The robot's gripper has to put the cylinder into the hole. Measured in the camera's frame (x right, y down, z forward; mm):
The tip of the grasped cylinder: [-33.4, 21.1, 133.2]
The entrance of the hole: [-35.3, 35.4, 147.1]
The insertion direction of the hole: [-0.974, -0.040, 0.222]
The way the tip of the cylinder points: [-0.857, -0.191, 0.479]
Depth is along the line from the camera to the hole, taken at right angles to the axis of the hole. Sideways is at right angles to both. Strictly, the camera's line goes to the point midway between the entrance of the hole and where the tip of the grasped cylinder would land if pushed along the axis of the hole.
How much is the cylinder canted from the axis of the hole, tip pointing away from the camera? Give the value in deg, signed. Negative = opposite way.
+13.8

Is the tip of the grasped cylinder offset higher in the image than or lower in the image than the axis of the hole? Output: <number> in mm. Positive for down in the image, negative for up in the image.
-11

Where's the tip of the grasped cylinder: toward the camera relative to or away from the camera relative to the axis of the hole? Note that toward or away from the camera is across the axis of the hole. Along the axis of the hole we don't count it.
Toward

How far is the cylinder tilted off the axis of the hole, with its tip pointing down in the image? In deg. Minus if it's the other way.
-12.3
